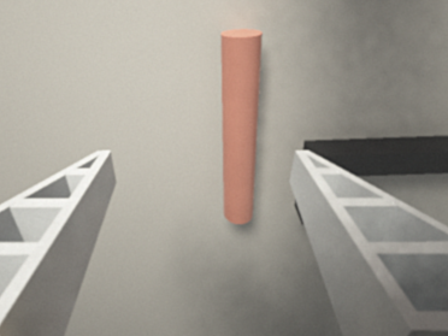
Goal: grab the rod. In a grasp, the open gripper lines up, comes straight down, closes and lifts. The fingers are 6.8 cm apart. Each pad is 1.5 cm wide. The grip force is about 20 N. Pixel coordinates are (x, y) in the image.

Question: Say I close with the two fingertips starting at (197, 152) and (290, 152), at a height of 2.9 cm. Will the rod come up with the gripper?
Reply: No.
